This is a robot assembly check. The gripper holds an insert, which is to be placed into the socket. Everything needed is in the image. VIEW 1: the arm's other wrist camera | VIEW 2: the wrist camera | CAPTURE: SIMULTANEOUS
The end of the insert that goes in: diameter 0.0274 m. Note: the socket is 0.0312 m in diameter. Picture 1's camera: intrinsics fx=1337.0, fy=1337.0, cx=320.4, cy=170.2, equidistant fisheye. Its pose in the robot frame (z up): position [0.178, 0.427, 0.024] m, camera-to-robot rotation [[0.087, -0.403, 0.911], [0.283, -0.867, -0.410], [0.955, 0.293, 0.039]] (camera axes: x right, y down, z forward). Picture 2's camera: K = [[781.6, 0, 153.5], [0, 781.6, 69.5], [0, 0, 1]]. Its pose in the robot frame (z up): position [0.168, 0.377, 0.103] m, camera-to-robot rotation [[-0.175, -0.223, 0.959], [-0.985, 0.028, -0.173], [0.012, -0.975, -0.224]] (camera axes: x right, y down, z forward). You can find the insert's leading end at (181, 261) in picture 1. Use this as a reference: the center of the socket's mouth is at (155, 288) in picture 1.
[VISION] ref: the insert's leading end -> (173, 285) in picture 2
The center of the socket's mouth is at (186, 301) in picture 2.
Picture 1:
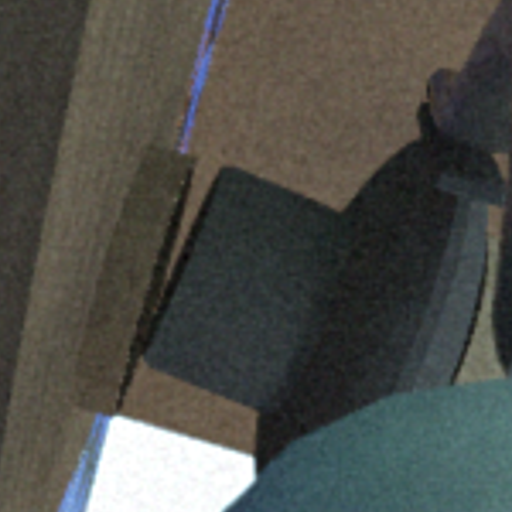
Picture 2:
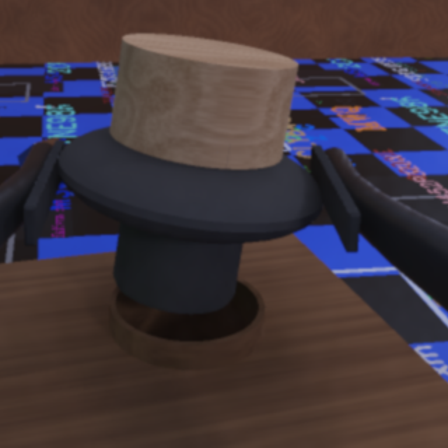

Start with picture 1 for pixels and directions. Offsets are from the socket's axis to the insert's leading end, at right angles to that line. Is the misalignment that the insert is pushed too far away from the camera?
Yes
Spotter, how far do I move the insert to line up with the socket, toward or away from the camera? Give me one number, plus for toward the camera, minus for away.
+2.3 mm
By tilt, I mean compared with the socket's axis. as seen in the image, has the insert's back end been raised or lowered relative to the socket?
it's been lowered.
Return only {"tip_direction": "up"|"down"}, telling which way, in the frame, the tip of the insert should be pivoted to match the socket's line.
{"tip_direction": "down"}
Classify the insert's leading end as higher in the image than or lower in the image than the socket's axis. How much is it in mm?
4.0 mm higher
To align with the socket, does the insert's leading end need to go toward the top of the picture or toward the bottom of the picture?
down
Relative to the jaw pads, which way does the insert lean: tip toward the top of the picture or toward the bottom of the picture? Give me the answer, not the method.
up
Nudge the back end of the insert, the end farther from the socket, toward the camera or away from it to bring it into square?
Toward the camera
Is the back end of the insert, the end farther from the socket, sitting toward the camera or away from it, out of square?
Away from it
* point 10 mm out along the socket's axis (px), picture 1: (233, 311)
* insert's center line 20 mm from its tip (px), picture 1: (326, 323)
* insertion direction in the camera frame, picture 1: [-0.96, -0.29, -0.04]
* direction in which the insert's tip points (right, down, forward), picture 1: [-0.91, -0.40, -0.13]
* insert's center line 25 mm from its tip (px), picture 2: (189, 178)
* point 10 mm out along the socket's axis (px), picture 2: (187, 259)
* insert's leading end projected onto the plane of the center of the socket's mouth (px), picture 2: (172, 293)
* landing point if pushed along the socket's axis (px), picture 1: (166, 257)
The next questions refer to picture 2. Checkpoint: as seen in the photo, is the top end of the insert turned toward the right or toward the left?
right
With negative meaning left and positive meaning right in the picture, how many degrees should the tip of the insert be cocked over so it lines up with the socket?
7°
